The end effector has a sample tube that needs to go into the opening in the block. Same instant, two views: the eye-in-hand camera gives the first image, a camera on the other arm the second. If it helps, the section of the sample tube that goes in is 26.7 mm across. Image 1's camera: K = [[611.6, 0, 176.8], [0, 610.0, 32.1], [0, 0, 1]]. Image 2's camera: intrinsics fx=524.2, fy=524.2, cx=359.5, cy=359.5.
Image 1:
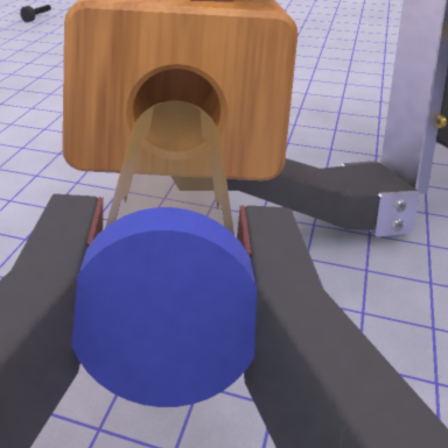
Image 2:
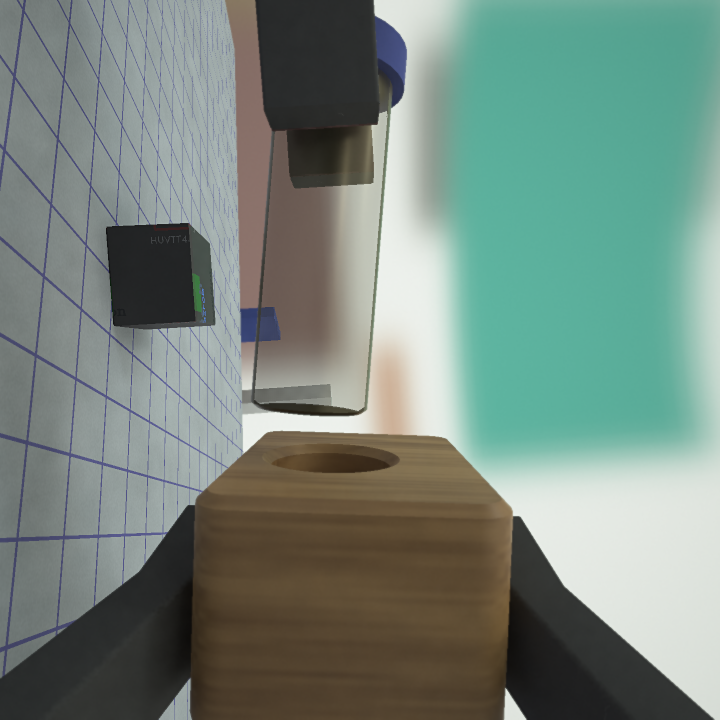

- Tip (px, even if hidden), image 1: (175, 143)
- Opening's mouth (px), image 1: (176, 113)
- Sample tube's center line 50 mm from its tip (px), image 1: (170, 225)
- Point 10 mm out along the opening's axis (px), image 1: (176, 124)
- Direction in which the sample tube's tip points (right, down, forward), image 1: [0.02, -0.17, 0.98]
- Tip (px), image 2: (309, 409)
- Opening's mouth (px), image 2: (331, 456)
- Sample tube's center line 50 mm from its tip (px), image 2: (326, 192)
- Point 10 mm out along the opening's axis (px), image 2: (332, 413)
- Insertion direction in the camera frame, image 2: [-0.03, 1.00, 0.03]
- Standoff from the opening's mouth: 10.7 mm
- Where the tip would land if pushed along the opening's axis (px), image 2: (307, 455)
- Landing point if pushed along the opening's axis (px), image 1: (175, 129)
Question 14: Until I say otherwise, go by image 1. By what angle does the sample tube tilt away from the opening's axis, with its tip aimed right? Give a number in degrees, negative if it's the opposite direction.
+1
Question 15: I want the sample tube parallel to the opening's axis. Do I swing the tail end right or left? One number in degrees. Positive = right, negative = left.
+1
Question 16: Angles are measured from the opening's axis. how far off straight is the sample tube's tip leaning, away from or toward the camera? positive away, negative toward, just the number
+3°
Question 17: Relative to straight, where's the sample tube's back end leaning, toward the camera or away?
It's leaning toward the camera.
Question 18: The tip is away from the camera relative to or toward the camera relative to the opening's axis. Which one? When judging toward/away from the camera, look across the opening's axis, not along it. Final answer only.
Away
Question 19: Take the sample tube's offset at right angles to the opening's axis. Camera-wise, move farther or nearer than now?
Nearer
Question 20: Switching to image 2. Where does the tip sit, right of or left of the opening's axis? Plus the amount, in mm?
Left, 5.5 mm
